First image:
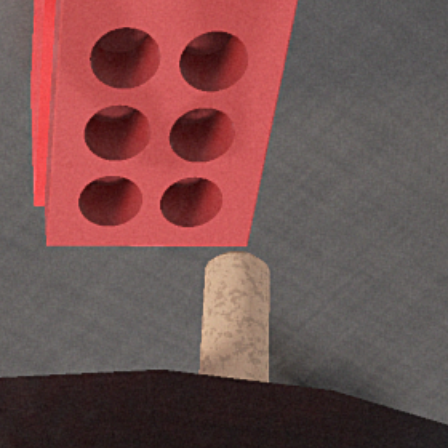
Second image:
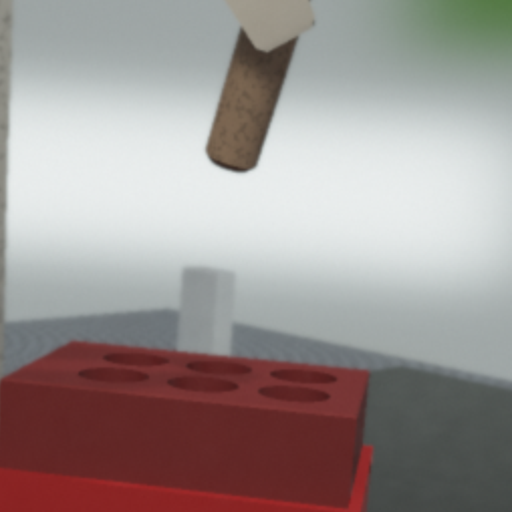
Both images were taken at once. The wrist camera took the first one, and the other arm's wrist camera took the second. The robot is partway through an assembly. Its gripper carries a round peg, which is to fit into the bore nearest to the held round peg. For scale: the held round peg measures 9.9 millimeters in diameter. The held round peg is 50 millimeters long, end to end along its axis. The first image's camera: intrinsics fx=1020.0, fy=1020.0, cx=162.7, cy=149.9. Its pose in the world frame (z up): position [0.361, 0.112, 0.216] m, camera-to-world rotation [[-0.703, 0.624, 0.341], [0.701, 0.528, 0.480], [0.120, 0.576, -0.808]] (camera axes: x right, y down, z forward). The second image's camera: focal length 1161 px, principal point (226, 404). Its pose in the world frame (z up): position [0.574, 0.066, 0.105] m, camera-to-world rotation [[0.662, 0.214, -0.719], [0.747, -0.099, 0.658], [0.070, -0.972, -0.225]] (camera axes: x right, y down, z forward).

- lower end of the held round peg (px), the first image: (237, 263)
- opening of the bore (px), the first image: (202, 135)
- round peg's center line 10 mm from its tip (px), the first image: (235, 319)
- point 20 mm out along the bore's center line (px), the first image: (220, 202)
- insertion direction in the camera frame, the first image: [-0.12, -0.58, 0.81]
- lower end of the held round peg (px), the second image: (228, 166)
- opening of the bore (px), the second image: (219, 367)
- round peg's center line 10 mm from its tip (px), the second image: (245, 112)
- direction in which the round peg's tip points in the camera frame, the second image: [-0.29, 0.86, 0.41]
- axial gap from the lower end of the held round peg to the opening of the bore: 37 mm
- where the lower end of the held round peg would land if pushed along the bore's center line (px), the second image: (214, 367)
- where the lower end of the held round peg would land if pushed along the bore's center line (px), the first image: (202, 132)
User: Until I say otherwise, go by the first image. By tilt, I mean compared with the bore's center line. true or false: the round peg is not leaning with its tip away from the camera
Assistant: true
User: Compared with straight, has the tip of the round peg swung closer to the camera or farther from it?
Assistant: closer
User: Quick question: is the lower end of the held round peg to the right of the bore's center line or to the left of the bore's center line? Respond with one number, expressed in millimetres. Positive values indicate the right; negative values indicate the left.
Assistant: 0
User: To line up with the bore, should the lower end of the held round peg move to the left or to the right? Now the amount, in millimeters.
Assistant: 0 mm
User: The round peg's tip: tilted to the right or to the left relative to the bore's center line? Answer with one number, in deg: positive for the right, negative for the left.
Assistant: 14
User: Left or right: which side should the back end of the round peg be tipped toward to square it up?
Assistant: Right
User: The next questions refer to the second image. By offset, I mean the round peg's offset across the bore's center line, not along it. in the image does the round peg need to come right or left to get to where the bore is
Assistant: right
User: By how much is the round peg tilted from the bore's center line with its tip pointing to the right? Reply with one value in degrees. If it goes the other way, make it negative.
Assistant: -13
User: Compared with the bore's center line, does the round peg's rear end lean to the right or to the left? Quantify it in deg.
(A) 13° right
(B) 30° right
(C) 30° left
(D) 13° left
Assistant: A
